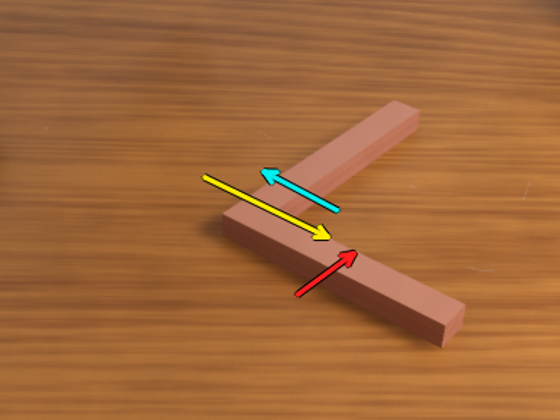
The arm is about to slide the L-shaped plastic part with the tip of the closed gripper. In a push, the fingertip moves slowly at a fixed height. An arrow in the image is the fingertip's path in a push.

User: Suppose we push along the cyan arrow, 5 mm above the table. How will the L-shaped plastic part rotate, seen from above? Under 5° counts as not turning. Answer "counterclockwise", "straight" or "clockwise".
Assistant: straight
